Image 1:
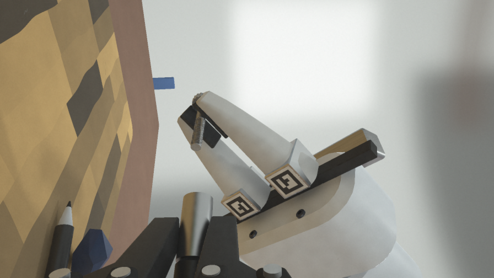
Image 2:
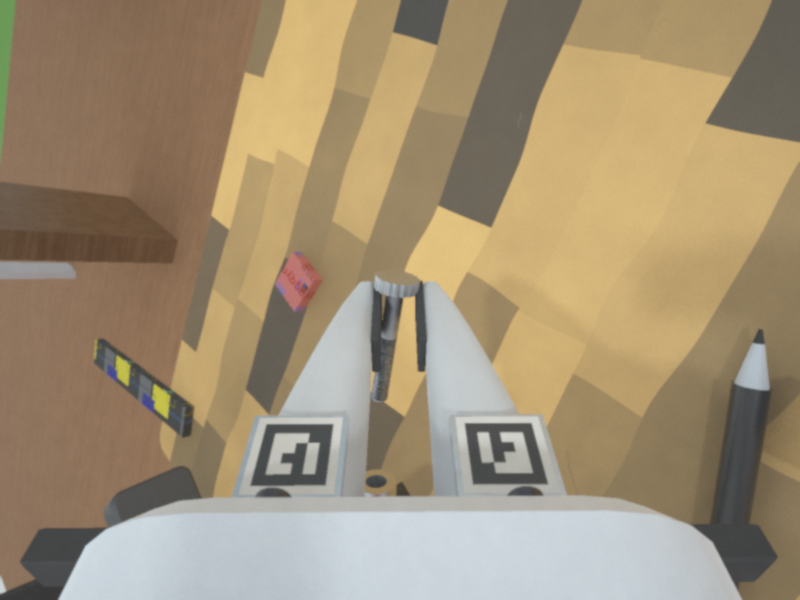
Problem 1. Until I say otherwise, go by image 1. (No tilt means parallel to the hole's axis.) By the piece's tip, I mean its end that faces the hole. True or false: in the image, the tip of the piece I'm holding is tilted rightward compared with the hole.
False
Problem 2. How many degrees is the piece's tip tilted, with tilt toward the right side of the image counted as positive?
-2.2°
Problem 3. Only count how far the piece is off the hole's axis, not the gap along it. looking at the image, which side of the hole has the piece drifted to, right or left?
left
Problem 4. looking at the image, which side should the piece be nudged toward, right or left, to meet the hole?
right
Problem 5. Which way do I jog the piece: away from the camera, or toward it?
away
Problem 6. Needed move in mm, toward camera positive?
-1.1 mm
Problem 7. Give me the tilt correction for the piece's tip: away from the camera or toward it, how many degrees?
Away from the camera, 10.8°
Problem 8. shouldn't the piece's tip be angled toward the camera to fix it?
no
